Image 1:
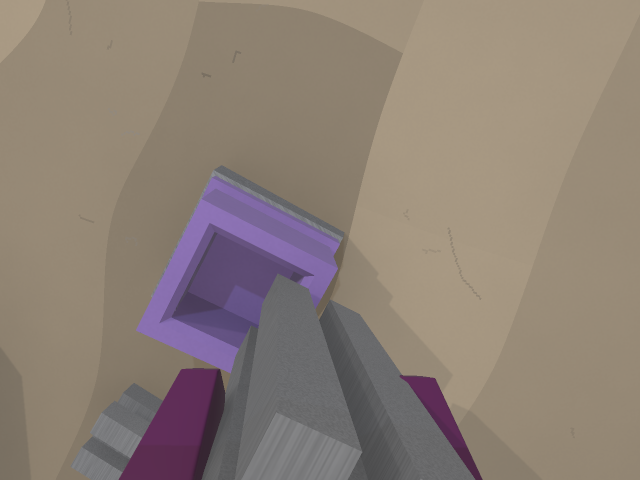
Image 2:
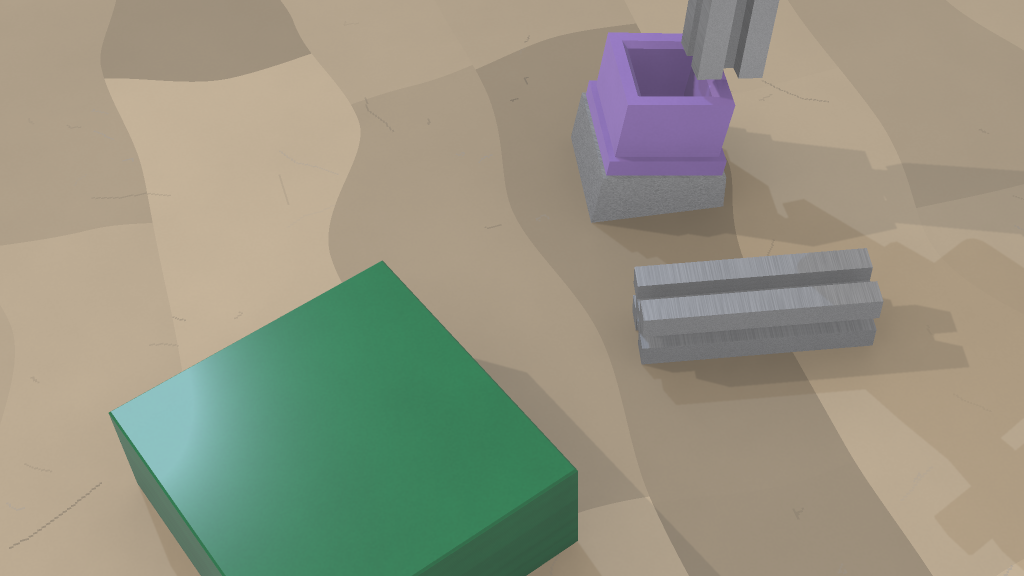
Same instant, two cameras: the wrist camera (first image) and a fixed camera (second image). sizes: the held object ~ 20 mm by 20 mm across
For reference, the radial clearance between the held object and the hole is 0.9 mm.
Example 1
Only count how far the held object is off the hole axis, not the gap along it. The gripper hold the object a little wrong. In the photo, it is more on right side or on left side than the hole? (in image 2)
Right side
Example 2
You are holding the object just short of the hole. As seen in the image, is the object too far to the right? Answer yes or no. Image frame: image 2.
Yes
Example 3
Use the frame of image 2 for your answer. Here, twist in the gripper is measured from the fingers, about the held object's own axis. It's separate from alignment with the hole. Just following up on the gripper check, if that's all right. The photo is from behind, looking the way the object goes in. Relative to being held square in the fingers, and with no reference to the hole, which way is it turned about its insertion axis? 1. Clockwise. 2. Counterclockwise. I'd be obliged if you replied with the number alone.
1
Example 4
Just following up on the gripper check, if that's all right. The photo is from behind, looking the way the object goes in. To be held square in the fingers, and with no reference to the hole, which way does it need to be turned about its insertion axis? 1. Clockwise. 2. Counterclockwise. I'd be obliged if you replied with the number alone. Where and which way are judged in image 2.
2
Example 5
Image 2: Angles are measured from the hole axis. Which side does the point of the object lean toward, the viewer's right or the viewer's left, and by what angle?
The viewer's right, 4.8°
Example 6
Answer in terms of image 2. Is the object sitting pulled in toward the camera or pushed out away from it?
Pushed out away from the camera, 6 mm.
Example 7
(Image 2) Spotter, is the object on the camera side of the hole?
No
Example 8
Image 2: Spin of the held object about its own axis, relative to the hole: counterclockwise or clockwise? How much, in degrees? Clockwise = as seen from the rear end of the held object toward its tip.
0.5° counterclockwise
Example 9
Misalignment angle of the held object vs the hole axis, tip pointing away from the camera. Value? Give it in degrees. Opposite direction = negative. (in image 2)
-5.3
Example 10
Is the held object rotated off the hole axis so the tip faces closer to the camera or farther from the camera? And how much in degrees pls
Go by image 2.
5.3° closer
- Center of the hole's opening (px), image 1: (237, 299)
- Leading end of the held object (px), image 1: (298, 334)
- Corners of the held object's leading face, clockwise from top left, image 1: (277, 273), (359, 314), (317, 394), (235, 355)
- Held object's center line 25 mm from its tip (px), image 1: (304, 377)
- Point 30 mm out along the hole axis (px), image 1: (217, 361)
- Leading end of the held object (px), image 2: (721, 60)
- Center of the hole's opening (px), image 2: (670, 68)
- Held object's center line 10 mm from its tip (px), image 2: (726, 31)
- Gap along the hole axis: 3 mm
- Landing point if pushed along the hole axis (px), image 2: (718, 68)
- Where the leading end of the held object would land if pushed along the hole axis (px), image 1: (297, 328)
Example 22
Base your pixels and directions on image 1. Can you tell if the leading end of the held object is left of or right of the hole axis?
Right
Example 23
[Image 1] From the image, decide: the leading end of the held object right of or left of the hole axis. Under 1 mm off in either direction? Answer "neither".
Right
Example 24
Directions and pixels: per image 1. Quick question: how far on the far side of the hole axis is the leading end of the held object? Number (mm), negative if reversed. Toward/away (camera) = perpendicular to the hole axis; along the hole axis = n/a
5
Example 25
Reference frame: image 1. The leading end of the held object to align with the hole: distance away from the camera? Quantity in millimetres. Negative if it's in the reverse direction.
-5
